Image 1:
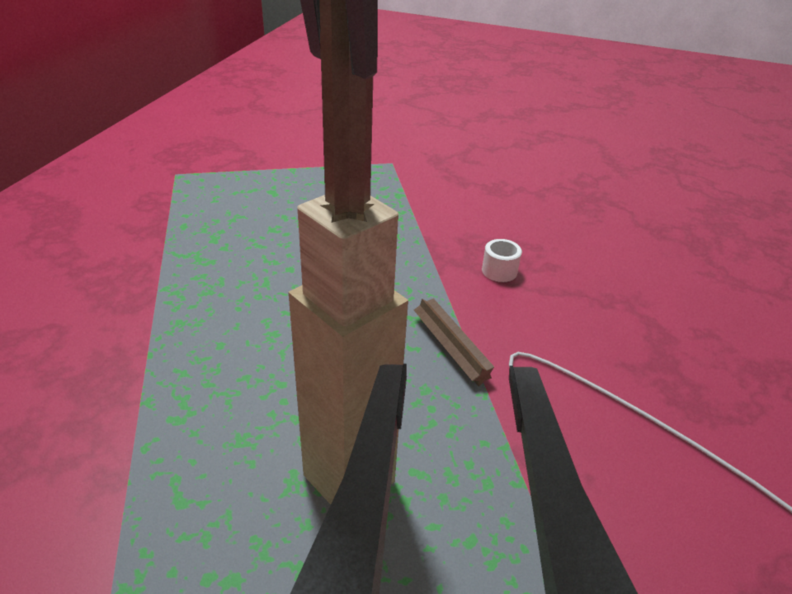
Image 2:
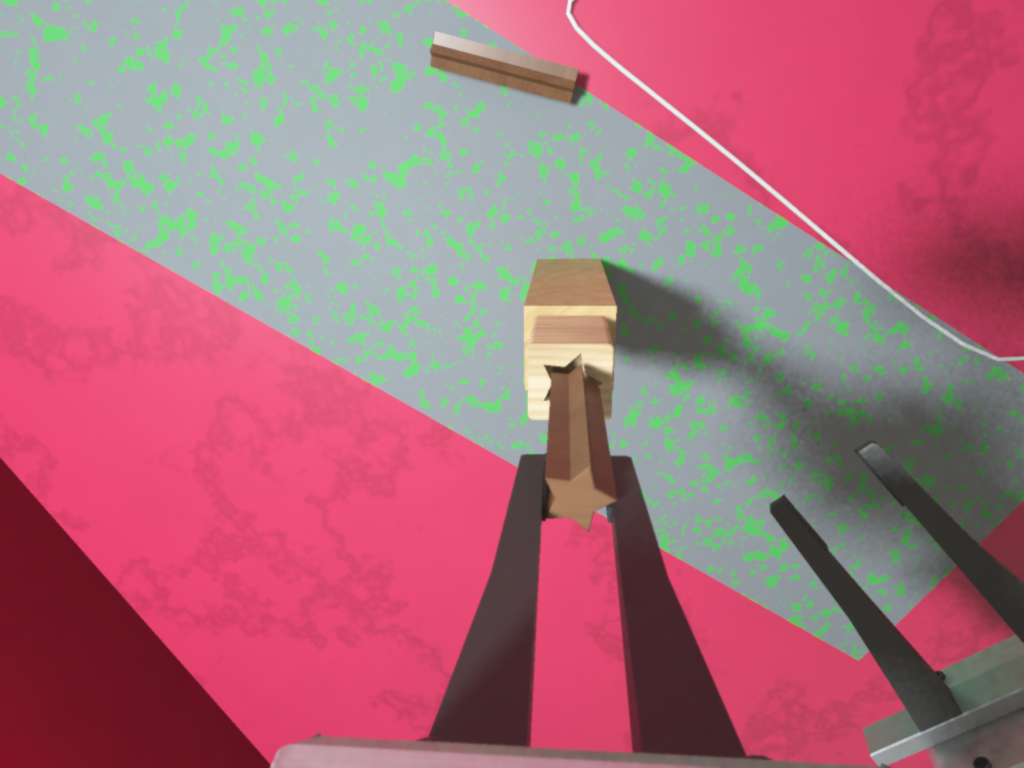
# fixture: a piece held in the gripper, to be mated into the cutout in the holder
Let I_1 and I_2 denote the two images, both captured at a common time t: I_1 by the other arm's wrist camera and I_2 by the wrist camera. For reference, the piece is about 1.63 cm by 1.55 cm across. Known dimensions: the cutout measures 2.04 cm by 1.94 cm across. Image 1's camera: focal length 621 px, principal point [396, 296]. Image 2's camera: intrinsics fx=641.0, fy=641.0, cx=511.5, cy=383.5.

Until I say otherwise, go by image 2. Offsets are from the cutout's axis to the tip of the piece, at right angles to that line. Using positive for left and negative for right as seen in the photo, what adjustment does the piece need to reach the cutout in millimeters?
+0.9 mm

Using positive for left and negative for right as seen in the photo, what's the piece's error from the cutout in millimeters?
-0.9 mm

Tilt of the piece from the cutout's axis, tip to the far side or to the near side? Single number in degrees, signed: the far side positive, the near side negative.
0
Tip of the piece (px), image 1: [348, 205]
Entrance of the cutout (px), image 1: [347, 209]
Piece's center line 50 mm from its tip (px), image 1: [347, 62]
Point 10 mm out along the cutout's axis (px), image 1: [347, 184]
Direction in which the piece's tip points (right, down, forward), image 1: [-0.05, 0.77, 0.63]
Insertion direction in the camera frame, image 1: [-0.04, 0.78, 0.63]
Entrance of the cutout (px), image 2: [570, 383]
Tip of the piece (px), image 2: [572, 387]
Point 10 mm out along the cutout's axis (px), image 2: [570, 393]
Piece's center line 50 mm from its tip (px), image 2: [575, 454]
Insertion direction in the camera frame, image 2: [0.08, -0.33, 0.94]
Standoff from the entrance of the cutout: 2.4 mm
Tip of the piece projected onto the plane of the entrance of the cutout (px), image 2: [572, 384]
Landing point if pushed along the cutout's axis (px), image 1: [348, 210]
